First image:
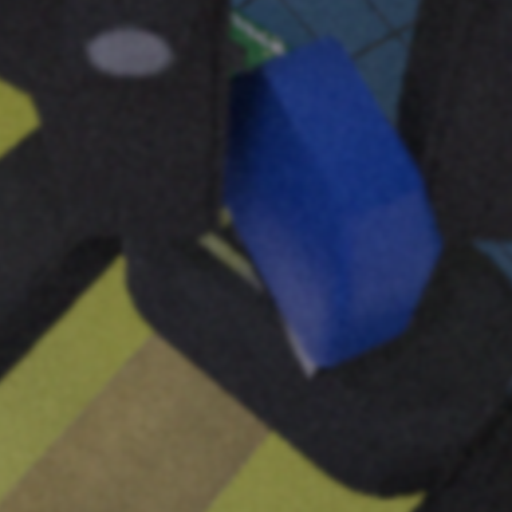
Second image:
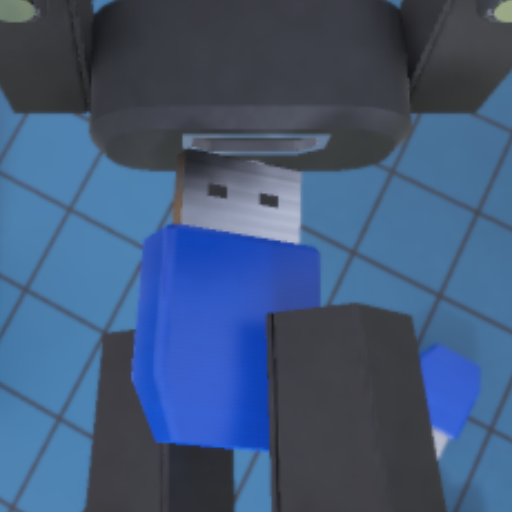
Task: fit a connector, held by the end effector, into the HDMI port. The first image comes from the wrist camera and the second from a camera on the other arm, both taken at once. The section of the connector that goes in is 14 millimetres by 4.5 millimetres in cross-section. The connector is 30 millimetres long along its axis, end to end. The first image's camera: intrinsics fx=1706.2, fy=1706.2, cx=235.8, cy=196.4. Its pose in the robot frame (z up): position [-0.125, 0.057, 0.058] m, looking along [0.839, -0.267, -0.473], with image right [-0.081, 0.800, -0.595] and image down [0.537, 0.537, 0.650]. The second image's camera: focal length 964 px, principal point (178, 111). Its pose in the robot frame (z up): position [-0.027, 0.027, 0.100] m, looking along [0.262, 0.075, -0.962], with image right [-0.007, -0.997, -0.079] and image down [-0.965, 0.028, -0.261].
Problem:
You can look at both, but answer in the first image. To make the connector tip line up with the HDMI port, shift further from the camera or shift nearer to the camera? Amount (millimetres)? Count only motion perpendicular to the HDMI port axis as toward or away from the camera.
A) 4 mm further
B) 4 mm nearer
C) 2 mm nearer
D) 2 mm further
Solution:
A
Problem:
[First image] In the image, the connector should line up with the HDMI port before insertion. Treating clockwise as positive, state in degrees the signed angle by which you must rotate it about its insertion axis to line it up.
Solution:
-22°
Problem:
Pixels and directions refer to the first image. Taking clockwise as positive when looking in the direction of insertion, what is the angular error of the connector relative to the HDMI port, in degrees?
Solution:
22°
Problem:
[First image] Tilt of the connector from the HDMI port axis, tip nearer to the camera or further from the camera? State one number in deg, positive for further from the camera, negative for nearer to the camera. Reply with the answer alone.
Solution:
+3
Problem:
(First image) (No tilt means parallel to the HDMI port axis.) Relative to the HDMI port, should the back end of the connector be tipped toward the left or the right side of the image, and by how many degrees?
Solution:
Toward the left side, 3 degrees
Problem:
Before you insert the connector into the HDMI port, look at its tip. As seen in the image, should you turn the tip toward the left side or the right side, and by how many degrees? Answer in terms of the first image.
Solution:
The right side, 3 degrees
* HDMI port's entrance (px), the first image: (297, 267)
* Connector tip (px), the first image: (294, 294)
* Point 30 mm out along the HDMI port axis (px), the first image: (323, 76)
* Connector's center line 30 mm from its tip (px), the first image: (341, 124)
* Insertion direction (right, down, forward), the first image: [-0.03, 0.48, 0.88]
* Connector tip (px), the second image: (236, 163)
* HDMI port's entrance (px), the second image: (254, 144)
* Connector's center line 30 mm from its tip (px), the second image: (221, 446)
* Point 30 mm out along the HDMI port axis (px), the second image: (262, 413)
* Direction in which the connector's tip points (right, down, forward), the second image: [0.07, -0.93, 0.36]
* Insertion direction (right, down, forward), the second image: [0.00, -0.94, 0.35]
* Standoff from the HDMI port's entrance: 3 mm
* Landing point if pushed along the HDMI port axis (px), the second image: (235, 134)
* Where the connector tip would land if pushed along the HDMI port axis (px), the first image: (292, 312)
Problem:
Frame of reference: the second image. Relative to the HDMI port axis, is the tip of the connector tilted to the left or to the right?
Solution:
Right
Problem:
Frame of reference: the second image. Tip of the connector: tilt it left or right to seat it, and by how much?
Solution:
Left by 4°
